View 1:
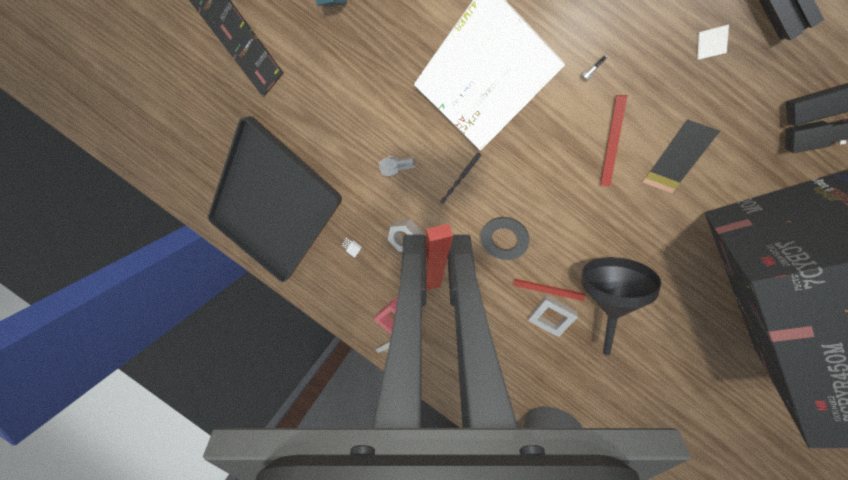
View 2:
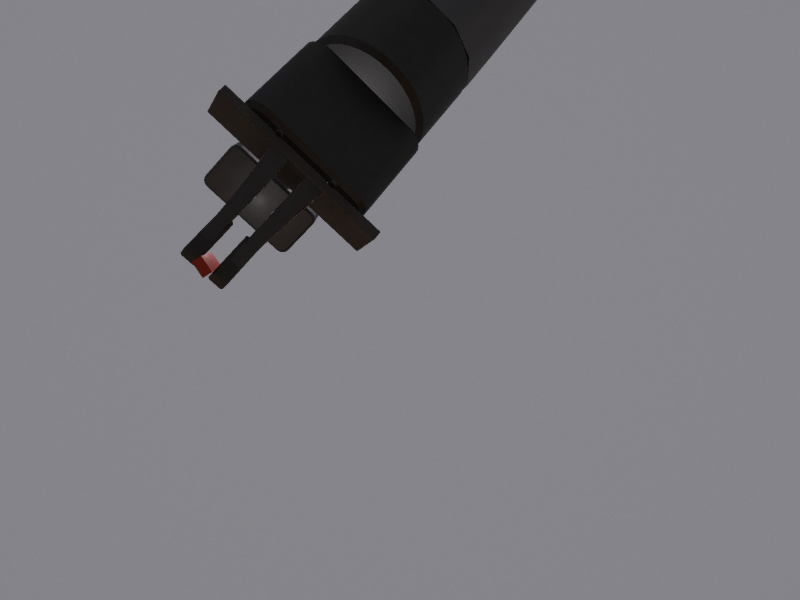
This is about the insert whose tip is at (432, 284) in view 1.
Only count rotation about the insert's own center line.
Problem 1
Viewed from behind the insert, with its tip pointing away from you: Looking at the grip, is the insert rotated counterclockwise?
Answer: Yes

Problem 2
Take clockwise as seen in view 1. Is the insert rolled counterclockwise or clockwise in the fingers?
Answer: Counterclockwise
